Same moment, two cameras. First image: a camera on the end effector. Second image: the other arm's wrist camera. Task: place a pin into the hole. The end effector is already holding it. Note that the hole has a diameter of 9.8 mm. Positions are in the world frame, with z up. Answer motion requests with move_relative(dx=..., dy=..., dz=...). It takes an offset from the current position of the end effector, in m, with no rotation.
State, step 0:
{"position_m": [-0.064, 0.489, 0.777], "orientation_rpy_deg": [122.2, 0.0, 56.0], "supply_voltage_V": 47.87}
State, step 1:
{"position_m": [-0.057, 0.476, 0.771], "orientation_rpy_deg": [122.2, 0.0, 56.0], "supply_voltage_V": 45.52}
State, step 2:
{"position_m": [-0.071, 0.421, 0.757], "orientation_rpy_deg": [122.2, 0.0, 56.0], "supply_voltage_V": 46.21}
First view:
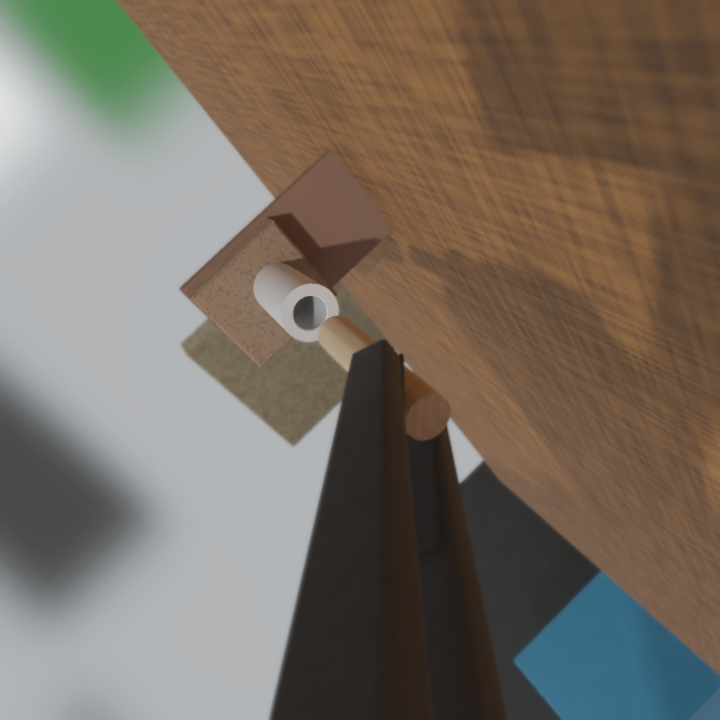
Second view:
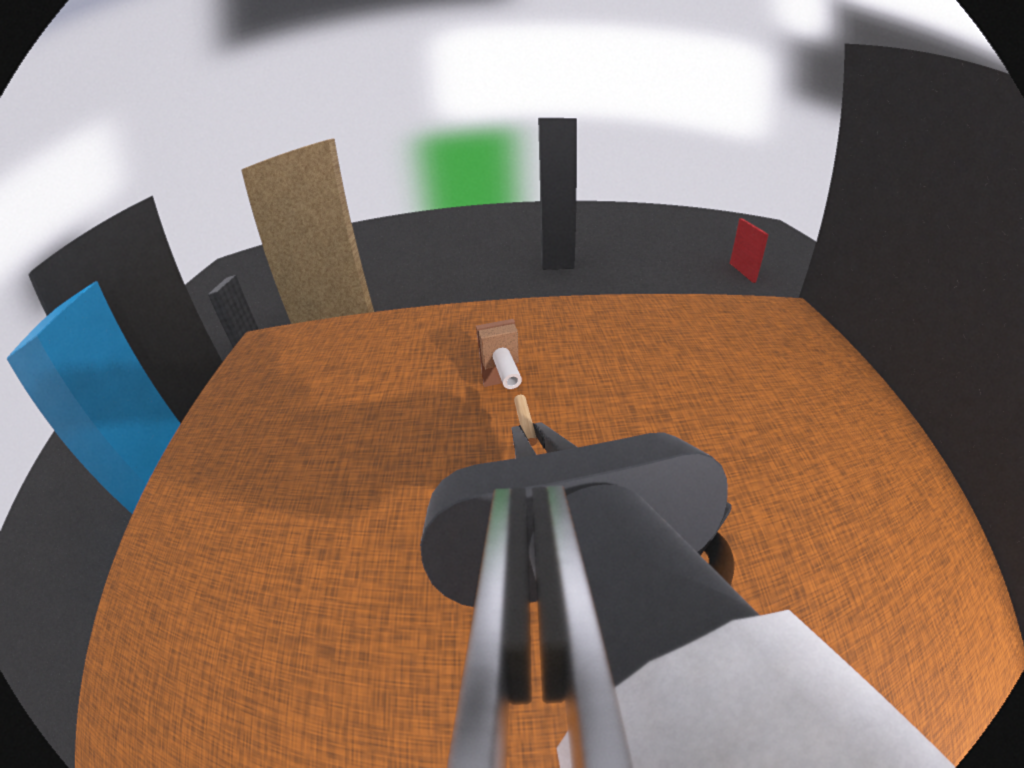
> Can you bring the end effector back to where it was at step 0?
move_relative(dx=0.007, dy=0.068, dz=0.020)

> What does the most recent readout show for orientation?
[122.2, 0.0, 56.0]

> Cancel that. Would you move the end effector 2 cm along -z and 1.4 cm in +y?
move_relative(dx=0.000, dy=0.014, dz=-0.020)
